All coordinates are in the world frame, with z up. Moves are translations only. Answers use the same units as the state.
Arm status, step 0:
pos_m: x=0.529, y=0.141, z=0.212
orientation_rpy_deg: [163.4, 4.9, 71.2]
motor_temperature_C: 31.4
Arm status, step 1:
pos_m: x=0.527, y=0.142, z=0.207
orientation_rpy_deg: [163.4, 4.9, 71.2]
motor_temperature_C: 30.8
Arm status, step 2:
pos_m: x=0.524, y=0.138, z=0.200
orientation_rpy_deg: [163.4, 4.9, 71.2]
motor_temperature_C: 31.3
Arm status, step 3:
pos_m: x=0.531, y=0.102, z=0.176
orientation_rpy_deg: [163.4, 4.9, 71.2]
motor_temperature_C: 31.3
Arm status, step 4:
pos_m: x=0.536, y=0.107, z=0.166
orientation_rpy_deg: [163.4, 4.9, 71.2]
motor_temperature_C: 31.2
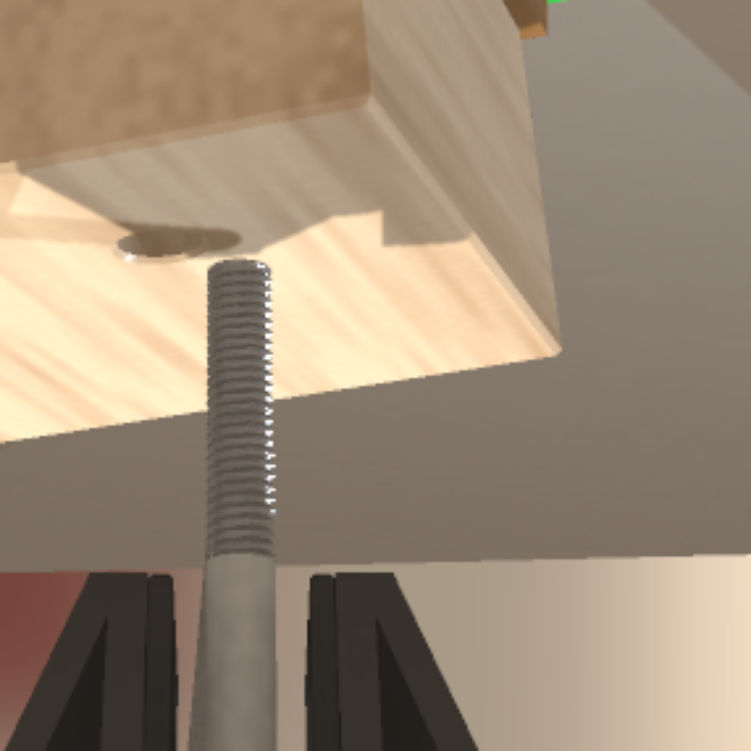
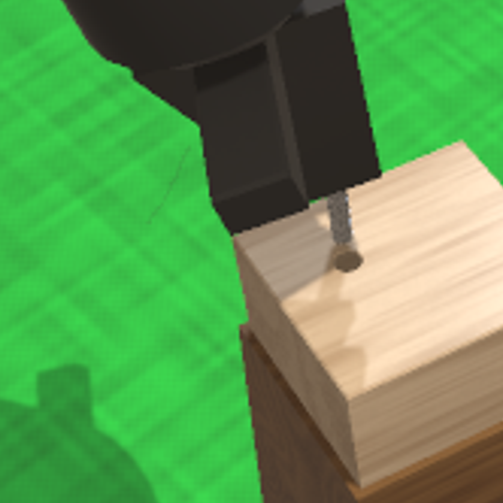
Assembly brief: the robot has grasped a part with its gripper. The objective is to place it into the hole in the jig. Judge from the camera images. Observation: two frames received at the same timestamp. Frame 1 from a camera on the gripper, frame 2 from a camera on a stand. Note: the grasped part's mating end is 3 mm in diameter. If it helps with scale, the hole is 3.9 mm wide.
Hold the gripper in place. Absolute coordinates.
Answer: x=0.536, y=0.107, z=0.166
